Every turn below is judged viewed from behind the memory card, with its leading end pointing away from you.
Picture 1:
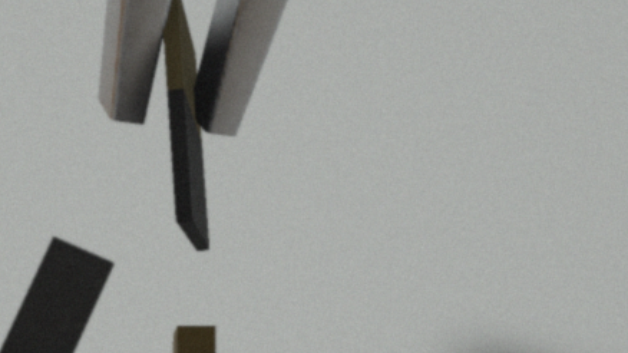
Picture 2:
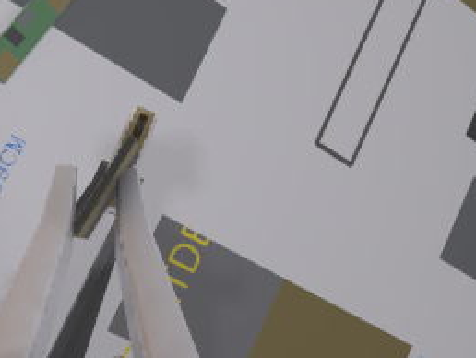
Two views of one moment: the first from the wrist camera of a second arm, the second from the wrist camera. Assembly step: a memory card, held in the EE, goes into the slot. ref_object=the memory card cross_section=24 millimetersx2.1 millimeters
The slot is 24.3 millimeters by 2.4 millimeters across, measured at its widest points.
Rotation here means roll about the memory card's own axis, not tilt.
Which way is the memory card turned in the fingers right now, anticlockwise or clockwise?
clockwise
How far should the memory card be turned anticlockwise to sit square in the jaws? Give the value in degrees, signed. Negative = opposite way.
29.5
